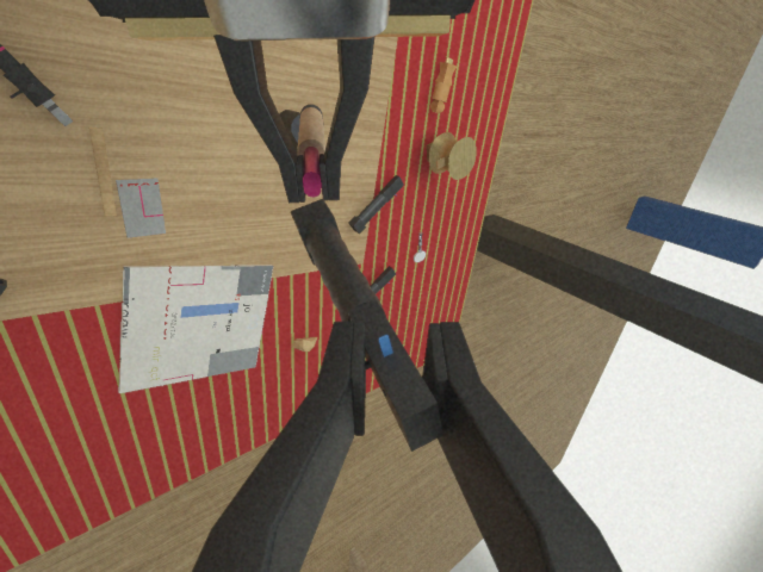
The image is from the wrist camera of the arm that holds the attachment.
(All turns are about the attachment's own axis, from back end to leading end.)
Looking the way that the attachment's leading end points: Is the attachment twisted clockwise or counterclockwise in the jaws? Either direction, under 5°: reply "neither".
counterclockwise

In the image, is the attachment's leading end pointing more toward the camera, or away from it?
away

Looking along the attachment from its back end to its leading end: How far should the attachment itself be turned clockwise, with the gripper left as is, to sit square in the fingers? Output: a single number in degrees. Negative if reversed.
12

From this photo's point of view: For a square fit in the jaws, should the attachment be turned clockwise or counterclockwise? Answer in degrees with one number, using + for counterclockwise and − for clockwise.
-12
